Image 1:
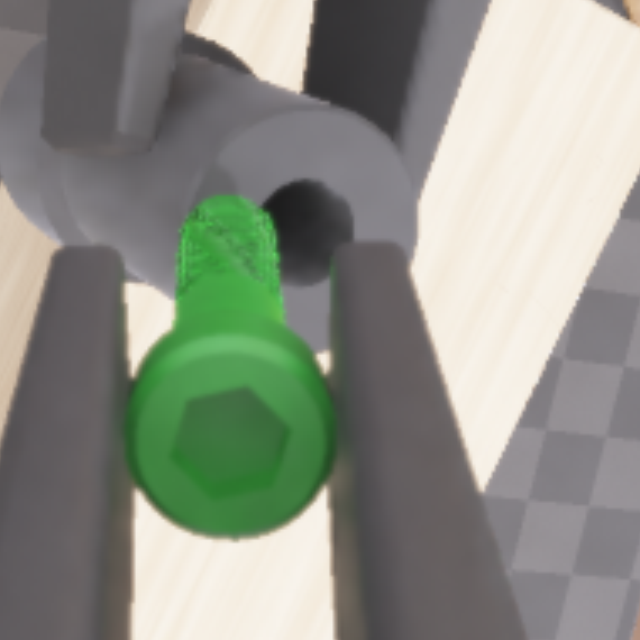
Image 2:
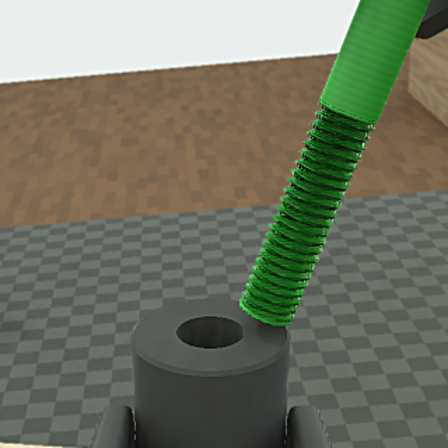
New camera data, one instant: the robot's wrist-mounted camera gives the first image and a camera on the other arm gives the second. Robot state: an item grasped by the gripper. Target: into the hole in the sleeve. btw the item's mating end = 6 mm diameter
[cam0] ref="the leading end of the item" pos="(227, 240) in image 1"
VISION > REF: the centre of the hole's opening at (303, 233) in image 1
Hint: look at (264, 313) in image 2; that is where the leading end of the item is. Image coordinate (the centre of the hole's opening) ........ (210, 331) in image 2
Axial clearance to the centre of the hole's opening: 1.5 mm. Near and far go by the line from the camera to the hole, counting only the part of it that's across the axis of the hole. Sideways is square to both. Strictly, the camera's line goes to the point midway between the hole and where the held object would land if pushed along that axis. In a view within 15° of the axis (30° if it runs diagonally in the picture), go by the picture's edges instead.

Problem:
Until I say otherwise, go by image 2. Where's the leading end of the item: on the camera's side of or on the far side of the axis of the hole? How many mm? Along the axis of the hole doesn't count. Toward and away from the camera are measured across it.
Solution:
far side, 1.5 mm
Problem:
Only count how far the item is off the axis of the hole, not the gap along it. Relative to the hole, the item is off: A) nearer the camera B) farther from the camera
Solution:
B
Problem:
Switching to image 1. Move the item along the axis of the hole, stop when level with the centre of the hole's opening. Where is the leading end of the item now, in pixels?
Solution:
(218, 235)
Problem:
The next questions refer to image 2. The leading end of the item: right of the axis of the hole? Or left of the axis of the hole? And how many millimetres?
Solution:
right, 5.5 mm
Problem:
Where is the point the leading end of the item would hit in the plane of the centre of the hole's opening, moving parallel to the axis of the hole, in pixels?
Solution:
(263, 326)
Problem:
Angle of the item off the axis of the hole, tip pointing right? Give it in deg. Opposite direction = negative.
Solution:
-20
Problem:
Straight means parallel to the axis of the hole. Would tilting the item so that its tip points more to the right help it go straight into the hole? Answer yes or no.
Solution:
yes
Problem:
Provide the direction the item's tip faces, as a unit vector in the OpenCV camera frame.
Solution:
[-0.33, 0.85, 0.42]
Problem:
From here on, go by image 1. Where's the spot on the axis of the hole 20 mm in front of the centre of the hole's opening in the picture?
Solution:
(445, 307)
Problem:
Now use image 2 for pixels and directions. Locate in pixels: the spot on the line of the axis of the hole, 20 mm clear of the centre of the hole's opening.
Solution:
(210, 139)
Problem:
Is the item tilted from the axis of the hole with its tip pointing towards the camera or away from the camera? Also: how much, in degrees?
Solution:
towards, 6°
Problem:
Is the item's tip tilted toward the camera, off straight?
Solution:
Yes.
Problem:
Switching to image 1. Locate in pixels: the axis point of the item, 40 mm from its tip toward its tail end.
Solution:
(230, 434)
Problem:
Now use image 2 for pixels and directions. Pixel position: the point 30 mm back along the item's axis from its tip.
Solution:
(386, 19)
